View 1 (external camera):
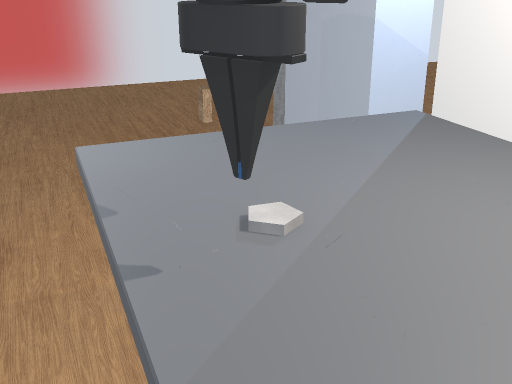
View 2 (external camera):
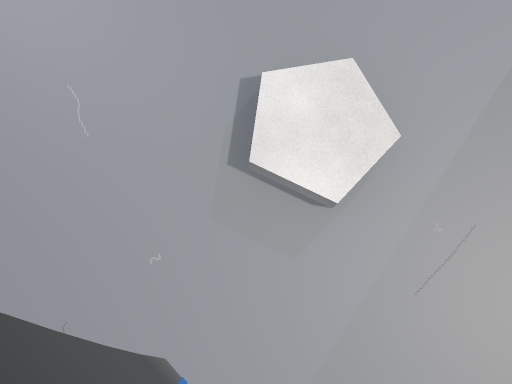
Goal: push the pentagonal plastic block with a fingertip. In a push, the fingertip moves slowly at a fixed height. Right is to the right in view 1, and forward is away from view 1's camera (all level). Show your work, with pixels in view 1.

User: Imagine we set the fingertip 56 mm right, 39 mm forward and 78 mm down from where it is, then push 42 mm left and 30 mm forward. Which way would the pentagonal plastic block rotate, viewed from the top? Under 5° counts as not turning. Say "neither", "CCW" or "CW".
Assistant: Center of mass: (273, 218)
Path: (301, 239) to (258, 226)
Looking along the push, its line passes 25 mm left of the center of mass.
Pushing on the left turns it clockwise.
Answer: CW
